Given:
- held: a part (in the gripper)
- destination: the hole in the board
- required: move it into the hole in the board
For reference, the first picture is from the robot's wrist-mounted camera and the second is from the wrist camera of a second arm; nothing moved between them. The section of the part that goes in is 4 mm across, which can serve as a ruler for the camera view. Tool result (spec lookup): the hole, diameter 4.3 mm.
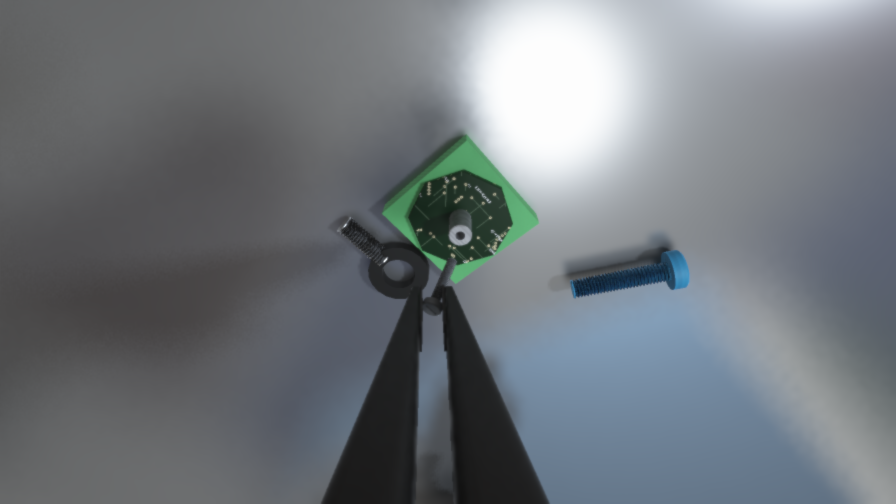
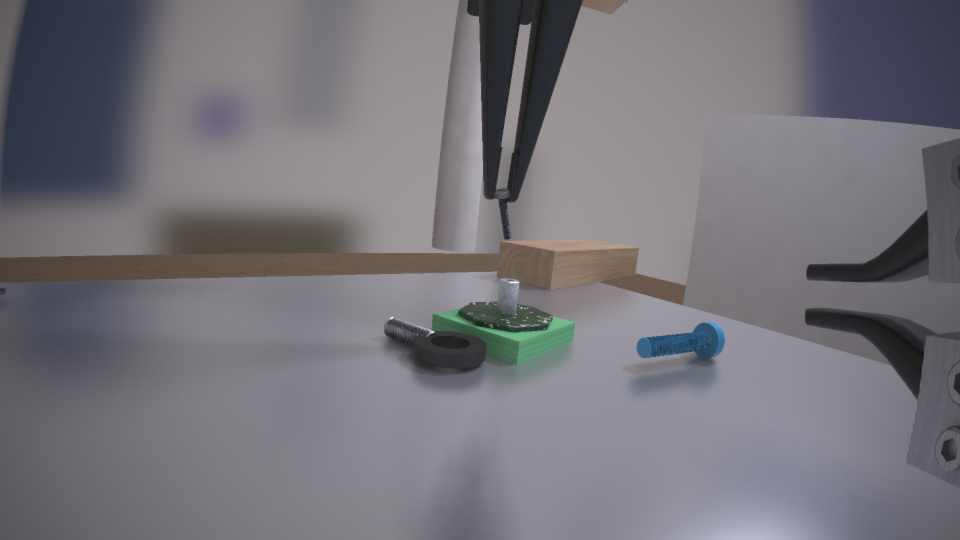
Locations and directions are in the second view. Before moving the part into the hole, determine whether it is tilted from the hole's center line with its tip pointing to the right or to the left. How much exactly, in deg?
12° right
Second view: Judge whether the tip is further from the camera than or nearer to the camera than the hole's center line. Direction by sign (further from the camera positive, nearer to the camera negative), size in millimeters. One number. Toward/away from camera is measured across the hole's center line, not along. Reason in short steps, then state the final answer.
The second view: tip at (507, 238), hole at (509, 280)
The first view: tip at (452, 261), hole at (460, 235)
Let g be the gap along the axis, d the offset away from the second view's camera, and s the offset to the right in the second view
s ≈ -2.9 mm
In the second view it looks 20.2 mm out along the axis: 0.98 g + 0.18 d = 20.2
In the first view it looks 10.0 mm out along the axis: 0.47 g - 0.86 d + 0.21 s = 10.0
Solving: g = 20.8 mm, d = -1.0 mm
=> -1.0
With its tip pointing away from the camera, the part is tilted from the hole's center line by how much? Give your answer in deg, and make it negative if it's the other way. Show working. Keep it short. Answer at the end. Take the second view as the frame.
If it were straight, the part would be seen about 85° from end-on
It's seen about 66° from end-on
Its rear end leans 85 - 66 = 19° nearer to the camera, so its tip points further from the camera
=> 19
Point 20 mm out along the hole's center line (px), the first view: (460, 259)
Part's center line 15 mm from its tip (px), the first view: (439, 289)
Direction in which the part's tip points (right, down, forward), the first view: [0.32, -0.69, 0.65]
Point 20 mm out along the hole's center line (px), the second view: (513, 240)
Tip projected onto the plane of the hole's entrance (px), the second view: (503, 279)
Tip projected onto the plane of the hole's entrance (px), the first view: (453, 236)
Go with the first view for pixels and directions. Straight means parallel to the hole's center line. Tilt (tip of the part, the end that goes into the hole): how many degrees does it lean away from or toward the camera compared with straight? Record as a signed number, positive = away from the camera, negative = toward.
-17°
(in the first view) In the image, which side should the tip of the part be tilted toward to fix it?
Left
